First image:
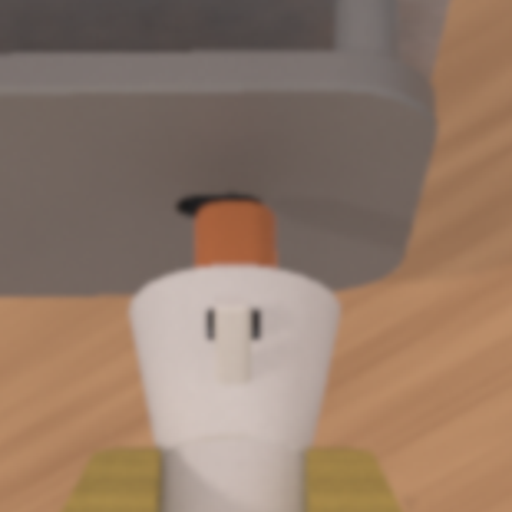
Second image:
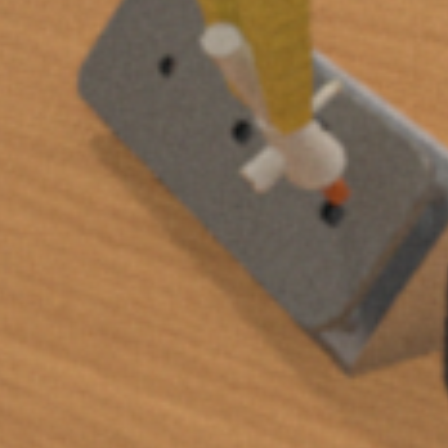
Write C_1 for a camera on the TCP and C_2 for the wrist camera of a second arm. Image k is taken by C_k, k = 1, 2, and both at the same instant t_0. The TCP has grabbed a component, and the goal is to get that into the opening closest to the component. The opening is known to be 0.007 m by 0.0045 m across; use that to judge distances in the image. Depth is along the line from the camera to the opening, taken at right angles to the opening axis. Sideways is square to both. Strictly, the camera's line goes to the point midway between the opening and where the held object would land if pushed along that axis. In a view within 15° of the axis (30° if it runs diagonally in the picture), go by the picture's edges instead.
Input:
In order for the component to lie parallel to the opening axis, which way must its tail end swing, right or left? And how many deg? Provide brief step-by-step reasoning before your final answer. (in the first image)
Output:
Tip at [235, 218]
20 mm back along its center line: [234, 415]
If it were straight, that would be at [240, 451]
The difference has a component of 5.6 px left
At about 12.87 px/mm, that's 5.6 / 12.87 = 0.4 mm
Its tail end leans asin(0.4 / 20) = 1° that way, so its tip points right
So: right, 1 degree
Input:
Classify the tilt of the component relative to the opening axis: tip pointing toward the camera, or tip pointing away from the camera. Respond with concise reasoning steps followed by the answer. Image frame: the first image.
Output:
If it were straight, the component would be seen about 66° from end-on
It's seen about 48° from end-on
Its tail end leans 66 - 48 = 18° toward the camera, so its tip points away from the camera
So: away
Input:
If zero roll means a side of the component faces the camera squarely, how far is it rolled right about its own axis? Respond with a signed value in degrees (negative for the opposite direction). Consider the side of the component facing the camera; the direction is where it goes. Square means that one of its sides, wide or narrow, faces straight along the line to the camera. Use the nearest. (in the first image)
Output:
-1
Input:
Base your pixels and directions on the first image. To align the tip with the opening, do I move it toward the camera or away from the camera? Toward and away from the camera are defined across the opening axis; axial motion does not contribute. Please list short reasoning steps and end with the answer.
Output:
The first image: tip at [235, 218], opening at [219, 206]
The second image: tip at [337, 193], opening at [331, 212]
Let g be the gap along the axis, d the offset away from the first image's camera, and s the offset to the right in the first image
s ≈ 1.4 mm
In the first image it looks 1.0 mm out along the axis: 0.91 g + 0.41 d = 1.0
In the second image it looks -3.8 mm across the axis (down is positive): 0.99 d + 0.16 s = -3.8
Solving: g = 2.9 mm, d = -4.1 mm
So: away
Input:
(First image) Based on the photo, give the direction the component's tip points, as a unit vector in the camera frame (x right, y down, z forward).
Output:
[0.00, -0.83, 0.55]
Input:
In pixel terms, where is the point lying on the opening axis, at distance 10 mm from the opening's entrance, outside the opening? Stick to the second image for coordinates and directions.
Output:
[297, 194]
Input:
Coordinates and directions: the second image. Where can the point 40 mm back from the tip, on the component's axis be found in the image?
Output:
[233, 56]
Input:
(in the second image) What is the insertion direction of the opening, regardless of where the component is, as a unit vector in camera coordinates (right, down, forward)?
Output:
[0.71, 0.29, 0.65]
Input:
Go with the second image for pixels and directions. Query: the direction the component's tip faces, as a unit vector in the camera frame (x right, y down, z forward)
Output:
[0.51, 0.54, 0.67]
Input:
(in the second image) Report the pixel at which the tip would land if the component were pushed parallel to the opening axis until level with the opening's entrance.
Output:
[347, 198]
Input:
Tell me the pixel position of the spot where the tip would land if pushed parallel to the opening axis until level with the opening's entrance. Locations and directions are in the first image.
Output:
[235, 185]
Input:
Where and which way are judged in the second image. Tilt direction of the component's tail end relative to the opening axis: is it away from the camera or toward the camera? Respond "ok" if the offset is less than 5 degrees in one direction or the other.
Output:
ok
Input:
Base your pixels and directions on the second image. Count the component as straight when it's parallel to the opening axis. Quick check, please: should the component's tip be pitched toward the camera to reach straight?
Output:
Yes
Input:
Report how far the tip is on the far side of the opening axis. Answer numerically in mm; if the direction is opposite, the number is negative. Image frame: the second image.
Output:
-2.0
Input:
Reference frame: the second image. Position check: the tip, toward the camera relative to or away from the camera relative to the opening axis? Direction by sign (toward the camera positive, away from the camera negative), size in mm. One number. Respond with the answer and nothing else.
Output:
+2.0
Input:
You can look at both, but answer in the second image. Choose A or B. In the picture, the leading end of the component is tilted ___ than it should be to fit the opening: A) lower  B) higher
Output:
A
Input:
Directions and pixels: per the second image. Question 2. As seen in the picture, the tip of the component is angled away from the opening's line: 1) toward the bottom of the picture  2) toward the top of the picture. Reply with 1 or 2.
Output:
1
